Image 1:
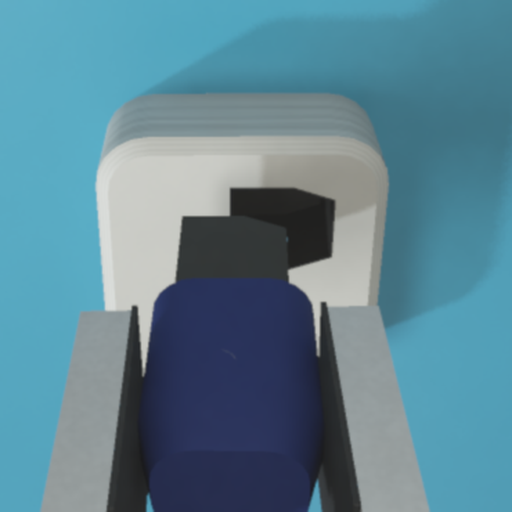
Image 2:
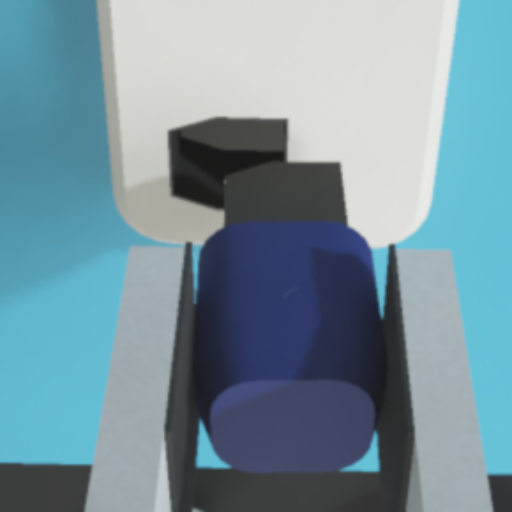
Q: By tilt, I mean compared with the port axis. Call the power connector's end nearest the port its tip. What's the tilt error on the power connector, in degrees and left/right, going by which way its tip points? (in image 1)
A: 2° right

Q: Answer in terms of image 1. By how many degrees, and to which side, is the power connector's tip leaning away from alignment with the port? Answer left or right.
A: 2 degrees, right

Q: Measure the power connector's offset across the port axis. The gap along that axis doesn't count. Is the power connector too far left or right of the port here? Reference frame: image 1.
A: left

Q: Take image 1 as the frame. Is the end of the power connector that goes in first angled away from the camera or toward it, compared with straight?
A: toward

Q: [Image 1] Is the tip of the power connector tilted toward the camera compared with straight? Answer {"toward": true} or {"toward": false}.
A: {"toward": true}

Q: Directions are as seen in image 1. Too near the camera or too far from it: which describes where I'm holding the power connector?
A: Too near the camera.

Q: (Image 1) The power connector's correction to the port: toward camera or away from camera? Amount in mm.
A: Away from camera, 1 mm.
